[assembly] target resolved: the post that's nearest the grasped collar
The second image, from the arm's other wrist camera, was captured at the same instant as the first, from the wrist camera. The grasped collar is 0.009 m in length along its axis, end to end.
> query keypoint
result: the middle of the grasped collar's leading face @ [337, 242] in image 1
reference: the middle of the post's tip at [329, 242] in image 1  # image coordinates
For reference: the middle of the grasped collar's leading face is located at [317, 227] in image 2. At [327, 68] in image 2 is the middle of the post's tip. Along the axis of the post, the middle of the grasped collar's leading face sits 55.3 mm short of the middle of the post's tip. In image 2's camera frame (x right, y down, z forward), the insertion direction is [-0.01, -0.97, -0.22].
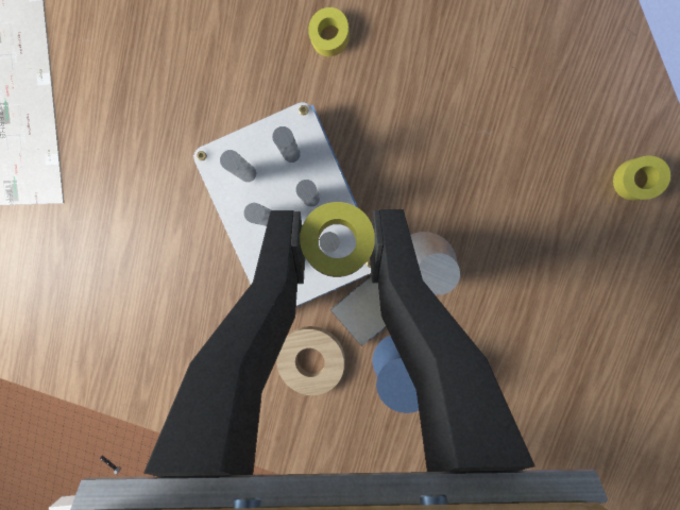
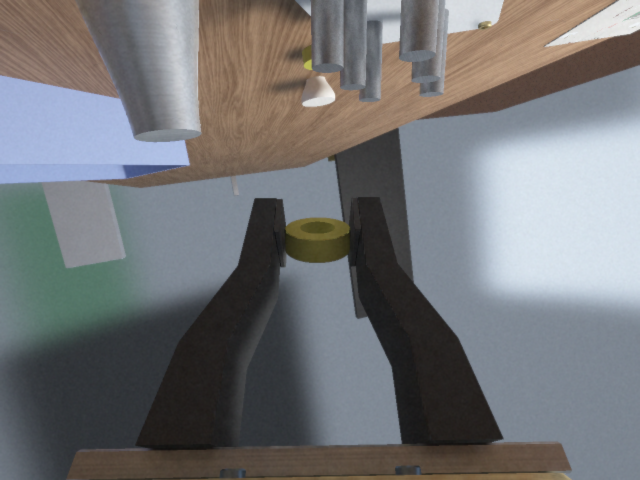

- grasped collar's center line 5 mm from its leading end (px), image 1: [337, 240]
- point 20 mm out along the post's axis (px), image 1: [328, 242]
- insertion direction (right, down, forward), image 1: [-0.01, -0.04, 1.00]
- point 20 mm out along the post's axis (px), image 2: [327, 129]
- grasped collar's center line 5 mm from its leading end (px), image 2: [317, 239]
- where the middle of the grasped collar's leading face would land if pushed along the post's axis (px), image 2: [315, 68]
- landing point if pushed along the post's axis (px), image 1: [337, 242]
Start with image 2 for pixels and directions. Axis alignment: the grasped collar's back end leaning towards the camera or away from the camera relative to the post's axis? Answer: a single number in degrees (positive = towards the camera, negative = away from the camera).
-9
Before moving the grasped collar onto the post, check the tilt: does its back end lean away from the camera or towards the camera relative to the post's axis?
away
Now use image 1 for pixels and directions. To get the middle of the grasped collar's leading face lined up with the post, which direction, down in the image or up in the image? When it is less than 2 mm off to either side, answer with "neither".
neither
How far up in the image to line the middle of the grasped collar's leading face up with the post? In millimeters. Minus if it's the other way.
0.1
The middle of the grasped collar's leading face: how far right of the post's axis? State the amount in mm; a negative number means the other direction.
4.1
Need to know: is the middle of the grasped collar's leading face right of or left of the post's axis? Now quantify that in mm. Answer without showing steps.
4.1 mm right
